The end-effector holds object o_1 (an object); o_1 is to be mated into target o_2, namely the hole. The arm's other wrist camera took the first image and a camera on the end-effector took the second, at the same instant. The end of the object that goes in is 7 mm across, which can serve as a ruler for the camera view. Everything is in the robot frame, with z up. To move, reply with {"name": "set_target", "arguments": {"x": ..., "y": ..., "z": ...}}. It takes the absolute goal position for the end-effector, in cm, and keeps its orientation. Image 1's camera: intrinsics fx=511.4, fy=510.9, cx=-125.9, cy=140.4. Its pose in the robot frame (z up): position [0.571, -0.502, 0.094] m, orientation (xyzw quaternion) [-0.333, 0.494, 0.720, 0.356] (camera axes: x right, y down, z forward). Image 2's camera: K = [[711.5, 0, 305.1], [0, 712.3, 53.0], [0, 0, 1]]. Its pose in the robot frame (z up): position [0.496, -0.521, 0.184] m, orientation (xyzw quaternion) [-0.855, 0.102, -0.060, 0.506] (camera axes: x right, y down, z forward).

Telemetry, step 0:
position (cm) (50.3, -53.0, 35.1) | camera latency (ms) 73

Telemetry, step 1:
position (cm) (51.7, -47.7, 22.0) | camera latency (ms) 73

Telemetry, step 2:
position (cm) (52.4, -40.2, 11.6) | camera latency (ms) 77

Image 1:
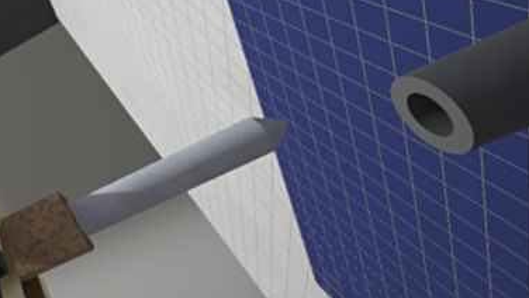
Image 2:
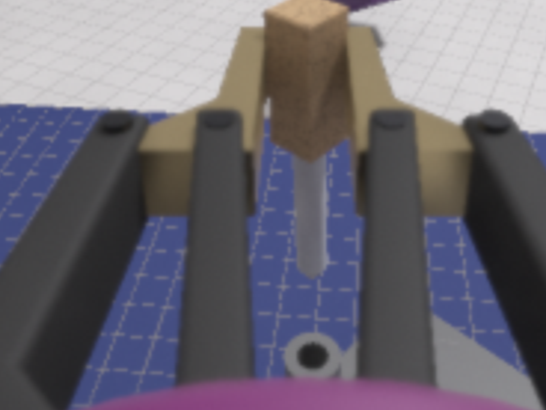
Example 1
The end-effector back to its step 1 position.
{"name": "set_target", "arguments": {"x": 51.7, "y": -47.7, "z": 22.0}}
